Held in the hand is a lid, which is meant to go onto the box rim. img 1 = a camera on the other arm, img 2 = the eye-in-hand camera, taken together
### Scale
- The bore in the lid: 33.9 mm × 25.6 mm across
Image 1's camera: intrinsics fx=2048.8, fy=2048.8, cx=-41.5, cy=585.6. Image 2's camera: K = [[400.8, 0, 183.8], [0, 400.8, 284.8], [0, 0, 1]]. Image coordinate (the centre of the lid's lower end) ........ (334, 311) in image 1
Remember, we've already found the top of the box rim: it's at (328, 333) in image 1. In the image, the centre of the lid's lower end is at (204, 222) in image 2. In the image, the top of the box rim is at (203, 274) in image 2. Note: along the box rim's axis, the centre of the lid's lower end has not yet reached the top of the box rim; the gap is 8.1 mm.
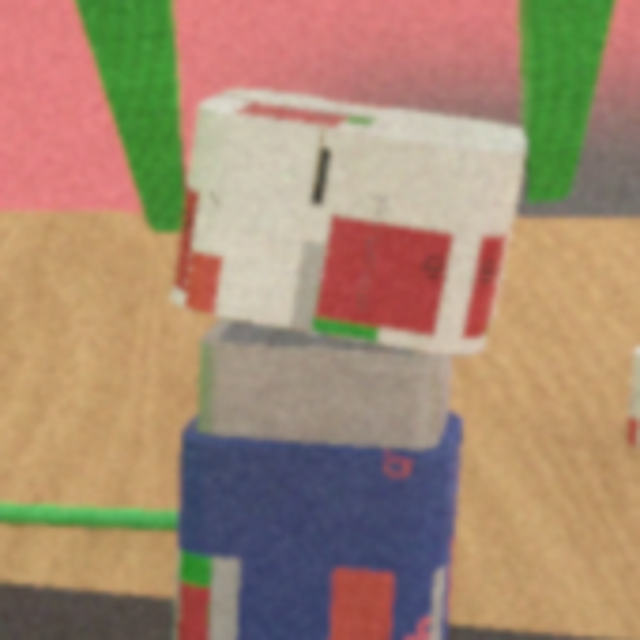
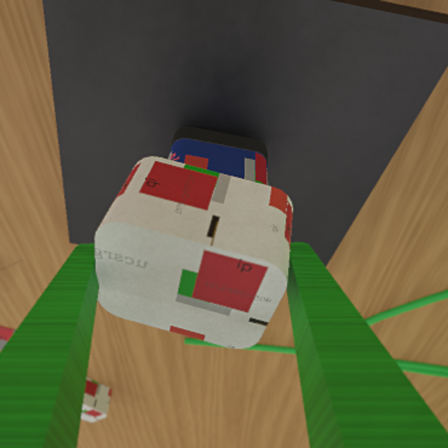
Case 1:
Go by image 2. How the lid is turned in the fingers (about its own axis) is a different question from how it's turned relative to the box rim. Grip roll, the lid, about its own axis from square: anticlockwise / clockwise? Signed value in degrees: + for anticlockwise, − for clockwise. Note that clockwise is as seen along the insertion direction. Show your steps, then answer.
Across its leading end, its midline runs from (131, 202) to (279, 242)
Square in the fingers, that would run from (131, 213) to (282, 232)
So it's rolled about 10° clockwise
=> -10
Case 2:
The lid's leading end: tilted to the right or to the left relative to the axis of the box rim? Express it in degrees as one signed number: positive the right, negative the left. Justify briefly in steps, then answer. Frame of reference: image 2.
Leading end at (204, 222)
20 mm back along its center line: (186, 280)
If it were straight, that would be at (196, 283)
The difference has a component of 10.6 px to the left
At about 4.69 px/mm, that's 10.6 / 4.69 = 2.3 mm
Its tail end leans asin(2.3 / 20) = 7° that way, so its leading end points to the right
=> +7
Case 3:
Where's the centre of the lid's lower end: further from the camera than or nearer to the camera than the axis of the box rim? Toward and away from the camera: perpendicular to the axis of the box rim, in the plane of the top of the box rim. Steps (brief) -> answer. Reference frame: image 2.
Image 2: leading end at (204, 222), box rim at (203, 274)
Image 1: leading end at (334, 311), box rim at (328, 333)
Let g be the gap along the axis, d the offset away from image 2's camera, and s the offset to the right in image 2
s ≈ -1.4 mm
In image 2 it looks -12.7 mm out along the axis: 0.74 g + 0.67 d + 0.01 s = -12.7
In image 1 it looks 2.8 mm out along the axis: 0.98 g + 0.19 d + 0.01 s = 2.8
Solving: g = 8.3 mm, d = -28.1 mm
=> nearer
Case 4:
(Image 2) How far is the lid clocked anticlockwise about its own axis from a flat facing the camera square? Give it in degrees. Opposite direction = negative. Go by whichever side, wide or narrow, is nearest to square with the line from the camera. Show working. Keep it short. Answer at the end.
Across its leading end, its midline runs from (131, 202) to (279, 242)
Square to the camera, that would run from (131, 199) to (277, 245)
So it's rolled about 3° anticlockwise
=> +3
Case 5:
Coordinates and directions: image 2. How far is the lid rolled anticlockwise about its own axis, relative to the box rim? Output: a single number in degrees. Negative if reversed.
0
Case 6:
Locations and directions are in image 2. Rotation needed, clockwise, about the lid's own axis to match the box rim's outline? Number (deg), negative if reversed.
0
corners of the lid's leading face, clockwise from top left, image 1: (161, 307), (208, 267), (496, 314), (478, 362)
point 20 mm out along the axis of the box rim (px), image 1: (336, 187)
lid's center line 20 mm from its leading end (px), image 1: (362, 149)
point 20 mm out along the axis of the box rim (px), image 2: (197, 326)
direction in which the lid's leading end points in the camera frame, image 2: [0.22, -0.72, 0.66]
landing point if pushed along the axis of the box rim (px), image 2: (207, 202)
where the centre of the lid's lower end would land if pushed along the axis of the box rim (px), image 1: (330, 375)
